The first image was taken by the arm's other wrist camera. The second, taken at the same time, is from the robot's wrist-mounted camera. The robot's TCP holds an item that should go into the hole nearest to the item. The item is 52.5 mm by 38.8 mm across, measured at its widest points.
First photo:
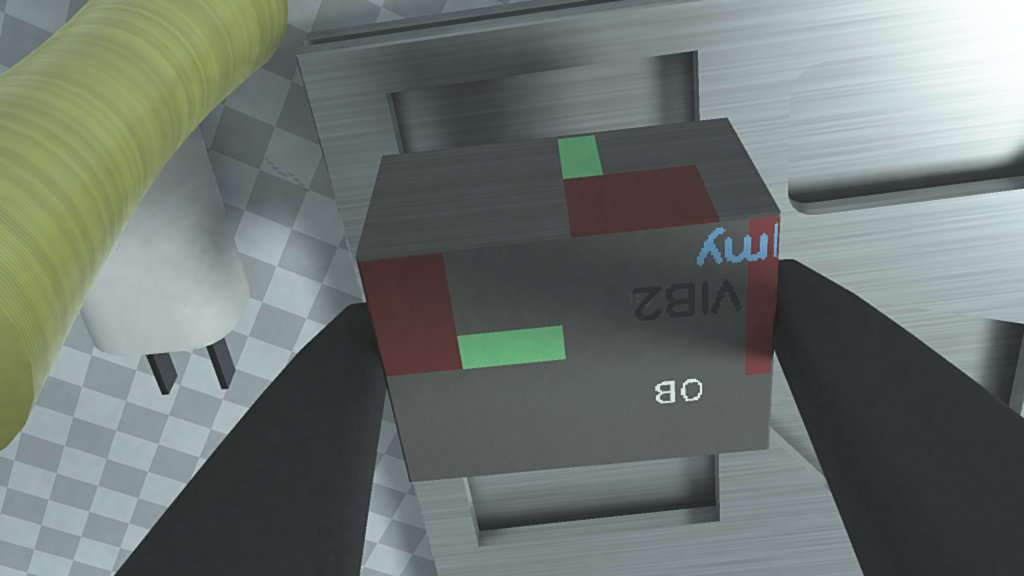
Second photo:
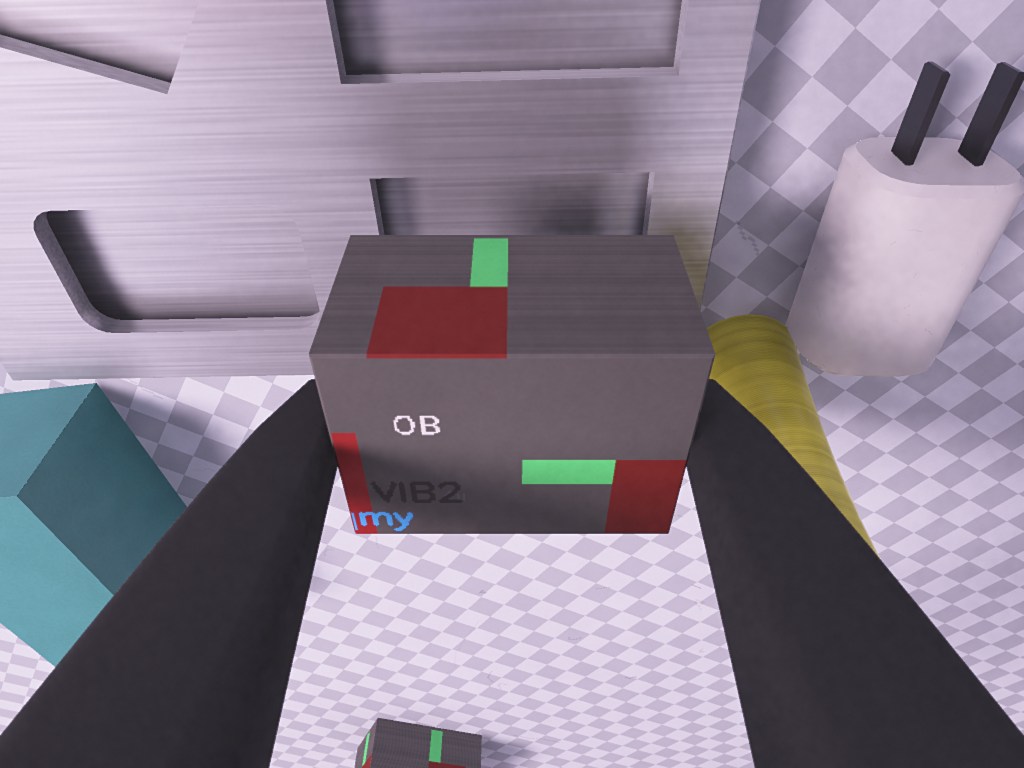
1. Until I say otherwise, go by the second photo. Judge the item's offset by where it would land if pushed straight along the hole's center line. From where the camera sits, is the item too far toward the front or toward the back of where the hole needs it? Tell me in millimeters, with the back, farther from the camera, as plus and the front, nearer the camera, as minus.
-1 mm

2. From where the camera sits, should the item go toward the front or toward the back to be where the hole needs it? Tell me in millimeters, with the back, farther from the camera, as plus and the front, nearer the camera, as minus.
+1 mm

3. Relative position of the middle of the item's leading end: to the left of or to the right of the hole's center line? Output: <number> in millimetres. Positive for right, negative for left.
0

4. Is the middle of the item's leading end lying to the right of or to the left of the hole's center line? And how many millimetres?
0 mm

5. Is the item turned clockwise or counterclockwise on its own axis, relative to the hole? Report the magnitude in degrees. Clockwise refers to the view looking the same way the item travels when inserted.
1° clockwise

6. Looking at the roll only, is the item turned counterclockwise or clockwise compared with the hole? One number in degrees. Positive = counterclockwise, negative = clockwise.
-1

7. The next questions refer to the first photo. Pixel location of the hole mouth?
(553, 177)

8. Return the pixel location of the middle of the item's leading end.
(563, 246)

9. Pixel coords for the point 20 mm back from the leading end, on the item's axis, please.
(571, 314)

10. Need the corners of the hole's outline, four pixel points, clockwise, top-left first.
(385, 93), (697, 50), (703, 252), (429, 286)

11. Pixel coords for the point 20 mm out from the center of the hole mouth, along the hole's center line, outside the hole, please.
(559, 230)

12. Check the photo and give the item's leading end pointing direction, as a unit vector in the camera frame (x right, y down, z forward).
[-0.01, -0.53, 0.85]

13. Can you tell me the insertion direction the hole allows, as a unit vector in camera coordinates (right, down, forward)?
[-0.01, -0.54, 0.84]

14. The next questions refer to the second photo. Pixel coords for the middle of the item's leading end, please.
(512, 328)

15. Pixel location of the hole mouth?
(513, 267)

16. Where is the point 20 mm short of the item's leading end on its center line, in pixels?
(512, 404)

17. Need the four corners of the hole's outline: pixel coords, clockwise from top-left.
(369, 178), (654, 172), (634, 341), (398, 345)

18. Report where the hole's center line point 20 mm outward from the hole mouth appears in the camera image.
(514, 324)

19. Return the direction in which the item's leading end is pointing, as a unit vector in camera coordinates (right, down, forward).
[0.00, -0.67, 0.74]

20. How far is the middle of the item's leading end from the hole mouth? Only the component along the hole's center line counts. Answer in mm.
23 mm

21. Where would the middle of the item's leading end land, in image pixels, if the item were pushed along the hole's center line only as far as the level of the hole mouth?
(512, 262)

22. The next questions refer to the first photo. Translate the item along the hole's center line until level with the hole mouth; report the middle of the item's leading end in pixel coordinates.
(556, 183)
